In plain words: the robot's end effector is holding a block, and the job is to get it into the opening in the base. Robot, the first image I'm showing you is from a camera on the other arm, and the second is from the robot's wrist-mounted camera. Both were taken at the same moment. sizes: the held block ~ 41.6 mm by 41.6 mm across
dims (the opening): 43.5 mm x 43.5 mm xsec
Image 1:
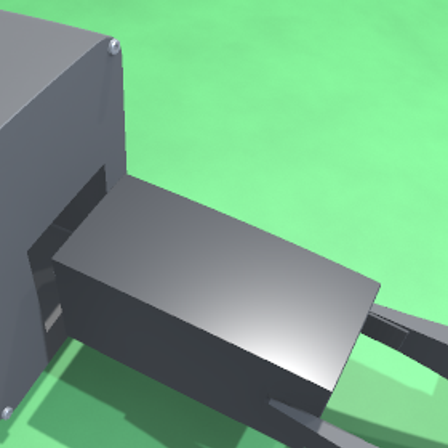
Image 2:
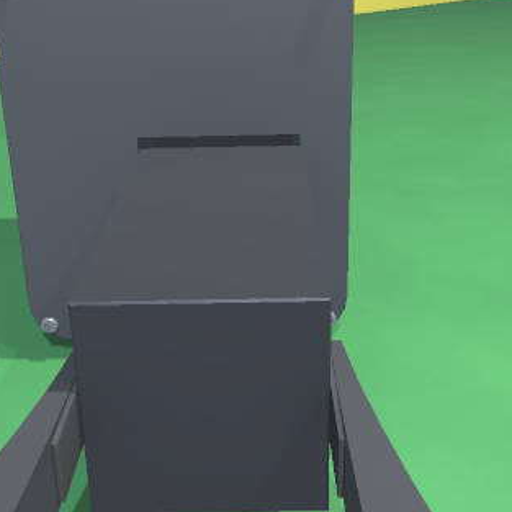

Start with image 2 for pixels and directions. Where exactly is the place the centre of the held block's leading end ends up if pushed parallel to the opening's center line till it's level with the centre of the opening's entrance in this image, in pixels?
[224, 212]
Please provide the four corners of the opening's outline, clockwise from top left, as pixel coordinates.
[136, 137], [300, 134], [300, 282], [147, 285]
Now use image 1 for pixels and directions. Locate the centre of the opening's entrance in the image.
[74, 249]
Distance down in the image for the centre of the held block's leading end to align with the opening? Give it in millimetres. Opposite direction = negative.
0.8
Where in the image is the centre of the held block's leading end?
[93, 255]
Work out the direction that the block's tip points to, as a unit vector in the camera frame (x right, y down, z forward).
[-0.88, -0.43, 0.22]
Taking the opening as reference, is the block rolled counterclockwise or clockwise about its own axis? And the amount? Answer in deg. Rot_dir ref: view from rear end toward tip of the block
0°
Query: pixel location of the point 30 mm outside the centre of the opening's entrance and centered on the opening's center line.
[151, 283]
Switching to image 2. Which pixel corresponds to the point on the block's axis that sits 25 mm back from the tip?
[220, 259]
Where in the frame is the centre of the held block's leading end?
[224, 221]
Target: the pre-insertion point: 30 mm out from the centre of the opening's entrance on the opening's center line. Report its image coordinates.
[217, 254]
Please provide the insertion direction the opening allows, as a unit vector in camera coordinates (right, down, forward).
[-0.01, -0.36, 0.93]
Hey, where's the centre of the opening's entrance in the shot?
[221, 212]
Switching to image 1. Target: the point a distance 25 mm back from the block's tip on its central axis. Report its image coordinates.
[158, 285]
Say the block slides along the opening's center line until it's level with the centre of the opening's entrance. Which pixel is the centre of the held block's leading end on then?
[75, 247]
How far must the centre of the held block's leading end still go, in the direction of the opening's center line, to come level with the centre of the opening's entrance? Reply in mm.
7.2 mm
